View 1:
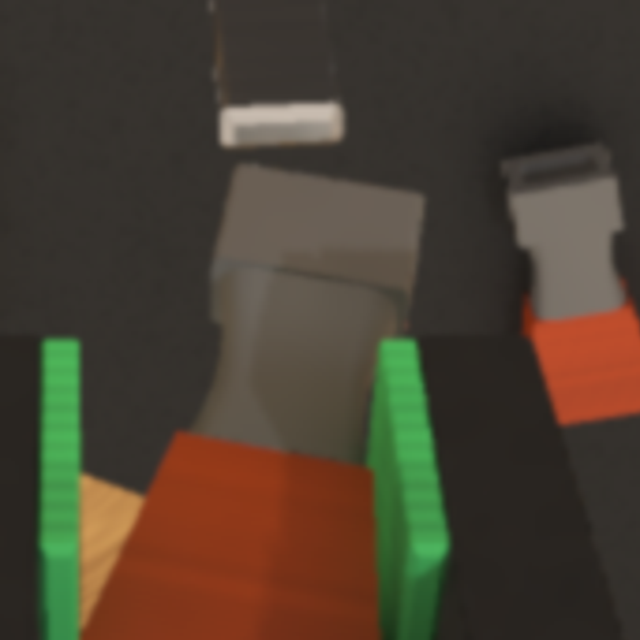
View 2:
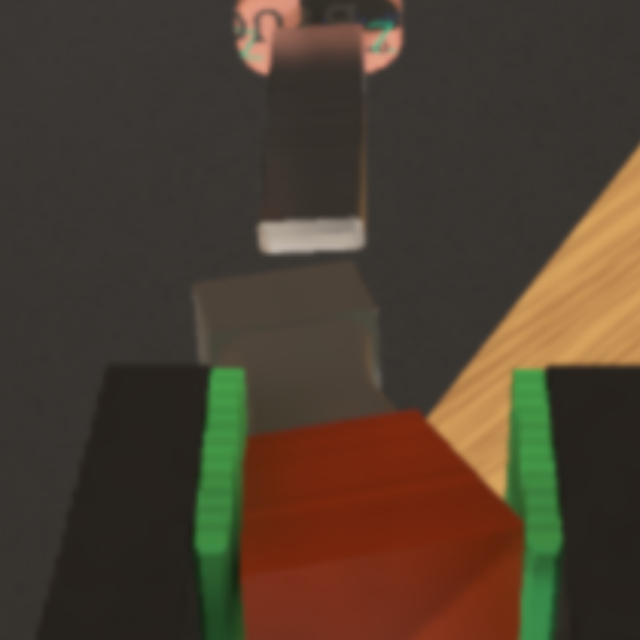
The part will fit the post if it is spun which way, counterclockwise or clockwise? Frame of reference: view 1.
counterclockwise
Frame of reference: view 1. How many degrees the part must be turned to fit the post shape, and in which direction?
3.5° counterclockwise
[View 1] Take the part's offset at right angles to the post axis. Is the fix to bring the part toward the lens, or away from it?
Toward the lens, 1.0 mm.
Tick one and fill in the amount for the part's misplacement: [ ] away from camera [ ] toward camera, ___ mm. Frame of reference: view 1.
Away from camera, 1.0 mm
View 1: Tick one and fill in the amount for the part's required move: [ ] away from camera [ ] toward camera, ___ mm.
Toward camera, 1.0 mm
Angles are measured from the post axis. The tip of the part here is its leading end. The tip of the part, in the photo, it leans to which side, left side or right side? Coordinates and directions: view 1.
right
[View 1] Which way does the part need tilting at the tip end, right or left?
Left
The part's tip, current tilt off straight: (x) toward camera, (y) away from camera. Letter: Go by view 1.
x
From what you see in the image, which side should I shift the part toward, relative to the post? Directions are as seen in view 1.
The left
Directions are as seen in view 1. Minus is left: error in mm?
2.7 mm
